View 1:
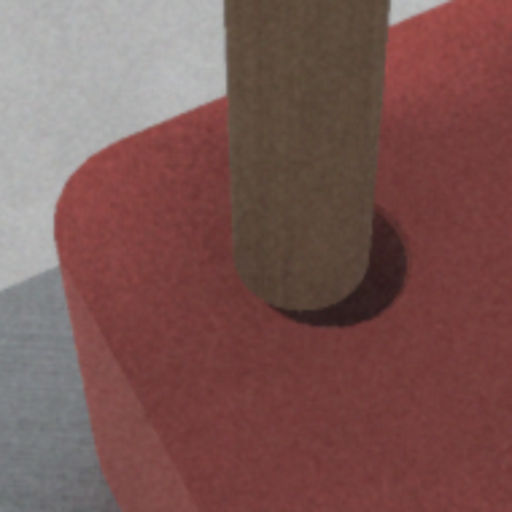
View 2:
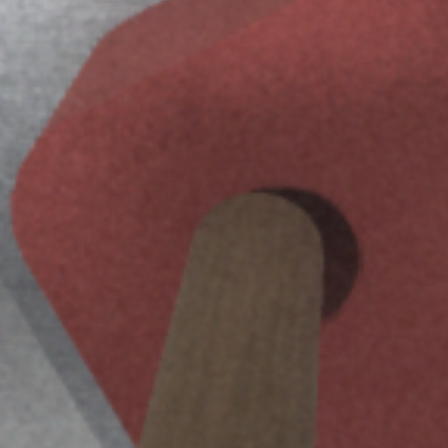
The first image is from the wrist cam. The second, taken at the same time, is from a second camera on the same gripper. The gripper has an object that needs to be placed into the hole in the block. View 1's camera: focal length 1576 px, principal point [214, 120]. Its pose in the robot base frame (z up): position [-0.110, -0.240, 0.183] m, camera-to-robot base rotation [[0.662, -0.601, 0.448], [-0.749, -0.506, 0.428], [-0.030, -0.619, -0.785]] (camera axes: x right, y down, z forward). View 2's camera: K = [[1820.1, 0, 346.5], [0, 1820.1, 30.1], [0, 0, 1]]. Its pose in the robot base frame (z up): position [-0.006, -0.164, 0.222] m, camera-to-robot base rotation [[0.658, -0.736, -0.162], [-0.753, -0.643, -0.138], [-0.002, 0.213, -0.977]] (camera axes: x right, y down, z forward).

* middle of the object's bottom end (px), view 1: [301, 251]
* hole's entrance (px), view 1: [329, 257]
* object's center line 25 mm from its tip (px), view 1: [305, 62]
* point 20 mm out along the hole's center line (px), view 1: [336, 111]
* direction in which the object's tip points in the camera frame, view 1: [0.03, 0.62, 0.79]
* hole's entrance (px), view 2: [284, 261]
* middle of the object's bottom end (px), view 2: [256, 256]
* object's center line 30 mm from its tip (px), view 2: [235, 395]
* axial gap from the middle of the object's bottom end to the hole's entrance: 0.2 mm
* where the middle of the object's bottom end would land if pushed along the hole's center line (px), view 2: [257, 255]
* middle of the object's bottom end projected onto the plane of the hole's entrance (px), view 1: [301, 252]
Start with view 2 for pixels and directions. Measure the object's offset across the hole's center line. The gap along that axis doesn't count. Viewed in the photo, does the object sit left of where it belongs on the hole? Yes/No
Yes
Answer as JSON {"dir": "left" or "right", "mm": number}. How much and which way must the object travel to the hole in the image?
{"dir": "right", "mm": 2.4}
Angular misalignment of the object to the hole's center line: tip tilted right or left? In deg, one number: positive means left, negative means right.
0
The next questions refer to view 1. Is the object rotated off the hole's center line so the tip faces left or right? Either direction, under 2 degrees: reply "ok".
ok
